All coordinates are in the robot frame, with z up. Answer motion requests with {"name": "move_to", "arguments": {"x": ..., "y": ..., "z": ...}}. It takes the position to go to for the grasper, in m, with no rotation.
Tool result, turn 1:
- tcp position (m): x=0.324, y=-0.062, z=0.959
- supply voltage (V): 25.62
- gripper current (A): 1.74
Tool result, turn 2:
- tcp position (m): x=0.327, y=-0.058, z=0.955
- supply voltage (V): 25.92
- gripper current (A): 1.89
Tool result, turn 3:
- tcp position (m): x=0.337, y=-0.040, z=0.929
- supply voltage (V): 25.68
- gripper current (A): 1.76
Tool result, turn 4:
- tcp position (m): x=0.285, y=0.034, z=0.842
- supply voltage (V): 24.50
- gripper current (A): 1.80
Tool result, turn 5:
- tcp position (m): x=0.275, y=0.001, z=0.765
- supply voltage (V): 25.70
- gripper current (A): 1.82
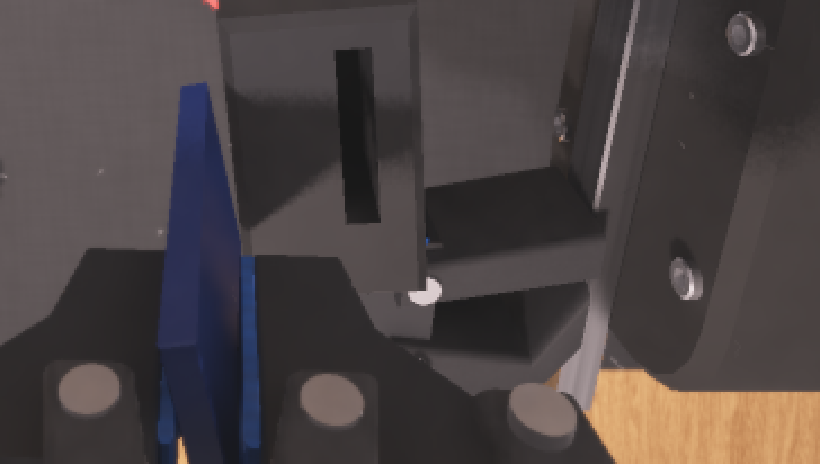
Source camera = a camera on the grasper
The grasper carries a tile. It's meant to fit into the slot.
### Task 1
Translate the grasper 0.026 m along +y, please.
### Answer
{"name": "move_to", "arguments": {"x": 0.275, "y": 0.027, "z": 0.765}}
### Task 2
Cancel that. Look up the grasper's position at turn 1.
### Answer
x=0.324, y=-0.062, z=0.959
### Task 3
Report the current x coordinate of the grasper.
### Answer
0.275
